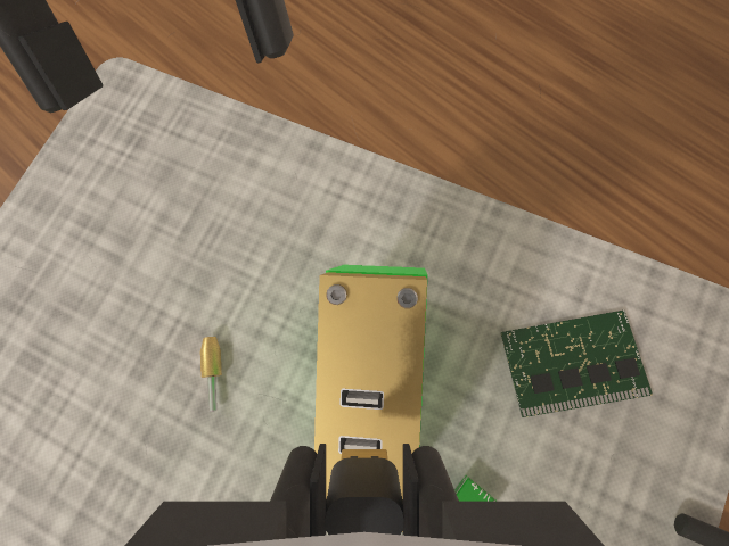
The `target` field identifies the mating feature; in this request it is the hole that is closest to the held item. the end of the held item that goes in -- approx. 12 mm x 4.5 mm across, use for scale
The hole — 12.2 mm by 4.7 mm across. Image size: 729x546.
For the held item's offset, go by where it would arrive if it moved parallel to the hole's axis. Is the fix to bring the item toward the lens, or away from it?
Away from the lens, 5 mm.

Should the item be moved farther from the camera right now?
Yes

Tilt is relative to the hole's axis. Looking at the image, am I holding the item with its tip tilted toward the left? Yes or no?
Yes

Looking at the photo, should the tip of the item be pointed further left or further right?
It should be pointed further right.

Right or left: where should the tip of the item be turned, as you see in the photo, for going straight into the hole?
right

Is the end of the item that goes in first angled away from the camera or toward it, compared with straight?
away

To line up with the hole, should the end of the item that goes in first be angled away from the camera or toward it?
toward

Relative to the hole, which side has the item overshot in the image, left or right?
Right

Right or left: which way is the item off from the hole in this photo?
It's off to the right.

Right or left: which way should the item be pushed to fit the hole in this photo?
It should be pushed to the left.
